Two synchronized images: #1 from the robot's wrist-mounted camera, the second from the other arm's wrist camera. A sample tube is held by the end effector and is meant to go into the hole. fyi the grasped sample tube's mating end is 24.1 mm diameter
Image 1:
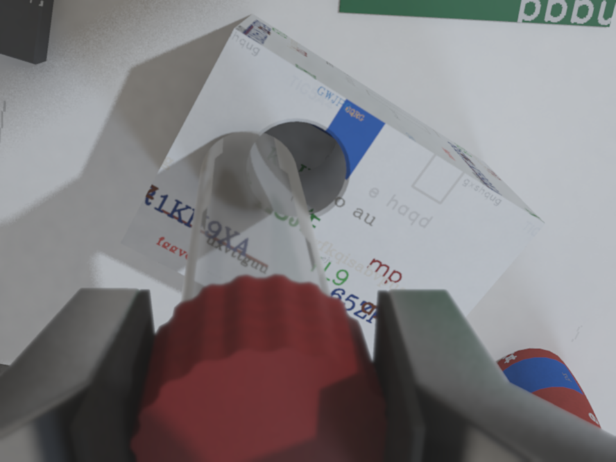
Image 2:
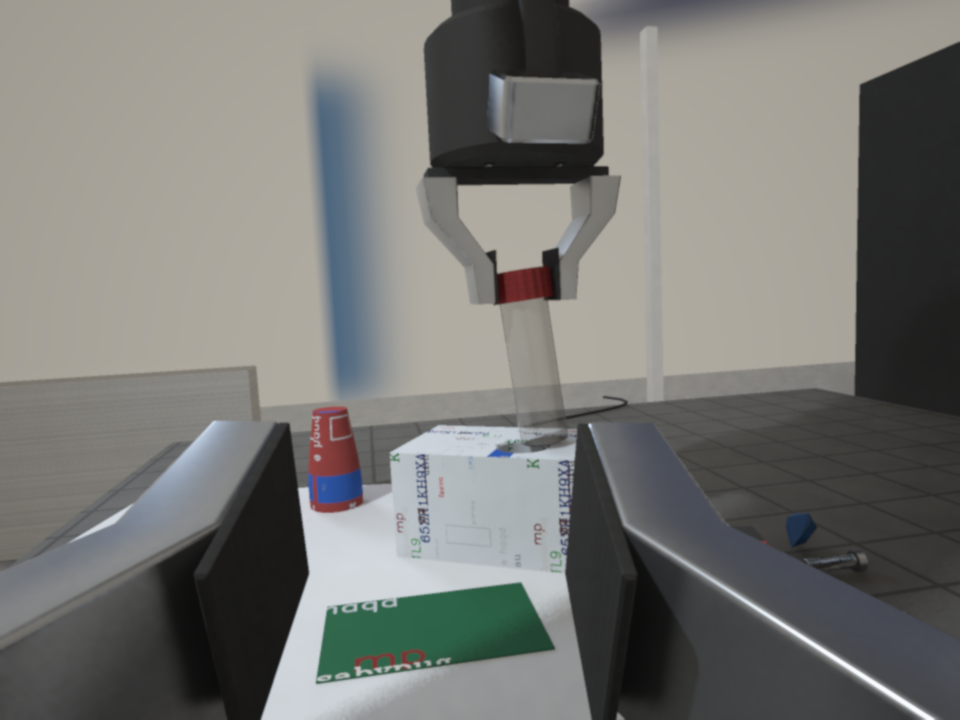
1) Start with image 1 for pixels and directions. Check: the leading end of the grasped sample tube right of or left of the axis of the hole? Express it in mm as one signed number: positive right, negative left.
-11
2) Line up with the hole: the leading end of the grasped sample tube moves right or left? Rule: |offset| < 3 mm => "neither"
right
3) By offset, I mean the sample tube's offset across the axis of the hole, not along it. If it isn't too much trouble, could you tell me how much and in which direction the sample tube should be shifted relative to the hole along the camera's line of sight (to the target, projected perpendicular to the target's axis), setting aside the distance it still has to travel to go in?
2 mm toward the camera
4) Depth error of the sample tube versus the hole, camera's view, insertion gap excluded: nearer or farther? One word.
farther
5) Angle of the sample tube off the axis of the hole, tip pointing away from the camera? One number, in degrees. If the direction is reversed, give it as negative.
-2.0
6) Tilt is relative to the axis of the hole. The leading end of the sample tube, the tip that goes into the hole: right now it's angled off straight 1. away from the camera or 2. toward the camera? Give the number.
2
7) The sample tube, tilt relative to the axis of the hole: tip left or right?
left
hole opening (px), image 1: (296, 171)
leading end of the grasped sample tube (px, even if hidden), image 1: (249, 176)
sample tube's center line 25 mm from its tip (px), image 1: (251, 219)
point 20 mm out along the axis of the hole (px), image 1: (295, 200)
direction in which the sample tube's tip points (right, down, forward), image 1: [-0.11, -0.46, 0.88]
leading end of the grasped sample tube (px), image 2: (544, 441)
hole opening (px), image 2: (523, 446)
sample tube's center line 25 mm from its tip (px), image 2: (537, 392)
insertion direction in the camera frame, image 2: [0.05, 0.99, 0.11]
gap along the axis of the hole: 1 mm
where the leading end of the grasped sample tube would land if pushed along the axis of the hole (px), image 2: (544, 443)
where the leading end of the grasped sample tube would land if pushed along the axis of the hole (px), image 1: (249, 174)
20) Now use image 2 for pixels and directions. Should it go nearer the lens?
Yes
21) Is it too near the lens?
No
